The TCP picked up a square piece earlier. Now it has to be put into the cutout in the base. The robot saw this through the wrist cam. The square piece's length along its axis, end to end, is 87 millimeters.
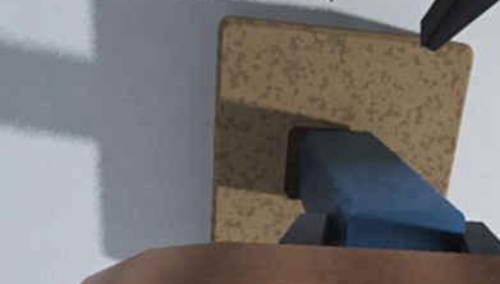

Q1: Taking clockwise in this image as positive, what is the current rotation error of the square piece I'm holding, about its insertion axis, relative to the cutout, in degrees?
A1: -4°

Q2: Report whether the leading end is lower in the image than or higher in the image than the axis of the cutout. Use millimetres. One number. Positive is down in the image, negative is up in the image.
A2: 0

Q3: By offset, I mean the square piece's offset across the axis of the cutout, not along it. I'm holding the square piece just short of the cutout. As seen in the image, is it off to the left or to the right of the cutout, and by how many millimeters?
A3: To the right, 4 mm

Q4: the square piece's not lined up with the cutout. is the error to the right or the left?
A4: to the right

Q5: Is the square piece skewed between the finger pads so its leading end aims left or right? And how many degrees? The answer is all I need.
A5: Left, 12°

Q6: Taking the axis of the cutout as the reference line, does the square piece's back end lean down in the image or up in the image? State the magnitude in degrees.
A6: 0°

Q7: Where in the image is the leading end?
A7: (336, 168)

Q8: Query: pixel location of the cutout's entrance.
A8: (322, 165)

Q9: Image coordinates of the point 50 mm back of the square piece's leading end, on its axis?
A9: (367, 213)

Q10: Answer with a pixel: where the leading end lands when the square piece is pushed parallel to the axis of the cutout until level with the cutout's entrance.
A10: (334, 164)
